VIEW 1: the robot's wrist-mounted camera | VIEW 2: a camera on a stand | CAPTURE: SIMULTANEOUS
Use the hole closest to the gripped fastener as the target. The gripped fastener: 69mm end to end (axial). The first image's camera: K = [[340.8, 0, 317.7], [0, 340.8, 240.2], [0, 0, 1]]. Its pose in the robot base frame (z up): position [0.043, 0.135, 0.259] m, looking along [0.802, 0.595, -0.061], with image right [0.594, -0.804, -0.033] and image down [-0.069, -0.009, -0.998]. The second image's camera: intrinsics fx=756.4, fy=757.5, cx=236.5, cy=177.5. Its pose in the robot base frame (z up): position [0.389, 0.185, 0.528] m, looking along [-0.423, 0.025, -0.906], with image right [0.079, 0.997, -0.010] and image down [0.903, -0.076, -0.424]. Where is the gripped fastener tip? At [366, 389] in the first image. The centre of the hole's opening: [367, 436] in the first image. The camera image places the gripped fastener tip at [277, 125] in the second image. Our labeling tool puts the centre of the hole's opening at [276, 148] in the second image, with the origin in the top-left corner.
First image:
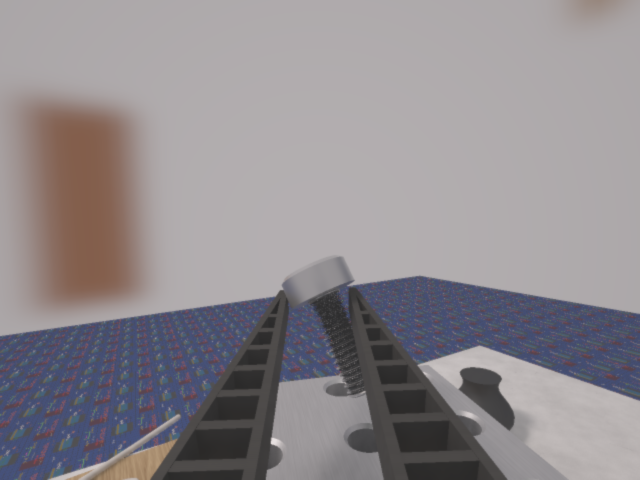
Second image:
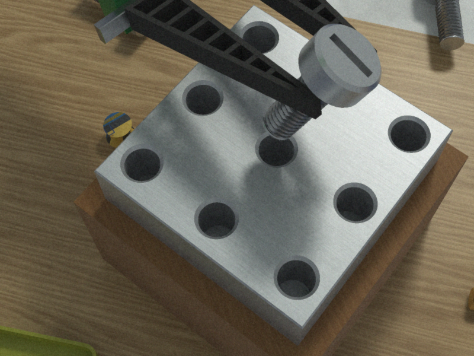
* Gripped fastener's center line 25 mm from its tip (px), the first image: [345, 343]
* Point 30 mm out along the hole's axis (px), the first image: [365, 381]
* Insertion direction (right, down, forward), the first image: [0.03, 1.00, 0.06]
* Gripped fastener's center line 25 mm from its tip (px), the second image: [301, 102]
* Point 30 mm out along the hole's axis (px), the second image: [278, 122]
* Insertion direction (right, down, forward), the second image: [0.01, 0.42, 0.91]
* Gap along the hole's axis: 0.0260 m
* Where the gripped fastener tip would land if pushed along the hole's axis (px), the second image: [275, 147]
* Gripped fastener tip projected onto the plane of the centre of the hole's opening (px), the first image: [367, 438]
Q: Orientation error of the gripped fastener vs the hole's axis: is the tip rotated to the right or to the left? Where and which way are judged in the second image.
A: Left
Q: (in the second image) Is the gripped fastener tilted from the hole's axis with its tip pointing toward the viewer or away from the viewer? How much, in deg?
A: 5.7 degrees toward
